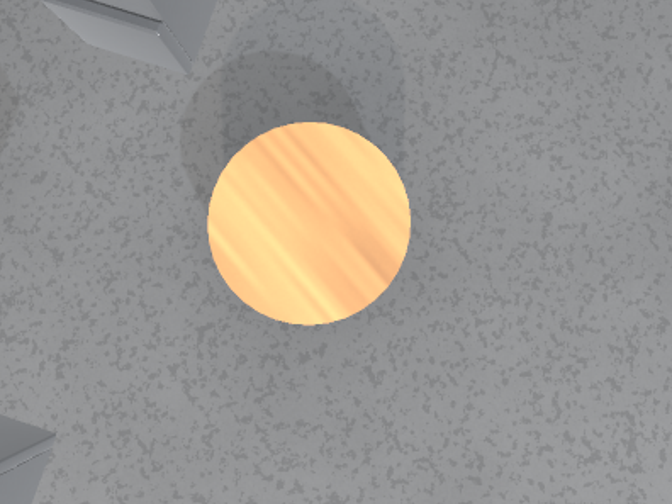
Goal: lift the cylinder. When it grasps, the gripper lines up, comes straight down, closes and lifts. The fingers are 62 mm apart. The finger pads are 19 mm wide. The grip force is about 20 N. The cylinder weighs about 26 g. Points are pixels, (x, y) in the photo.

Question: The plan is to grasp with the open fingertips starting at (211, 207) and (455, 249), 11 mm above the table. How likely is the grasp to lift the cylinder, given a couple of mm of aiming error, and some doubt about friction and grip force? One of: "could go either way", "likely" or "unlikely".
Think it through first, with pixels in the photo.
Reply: Way in: clear.
The fingers overlap it by 14 mm from their tips.
Width at the pads: 46 mm
Once gripped, the pads press on it head-on.
Weight: about 26 g
Center of mass: (312, 225), 1 mm horizontally from the middle of where it's gripped
The pads can hold that.
Answer: likely
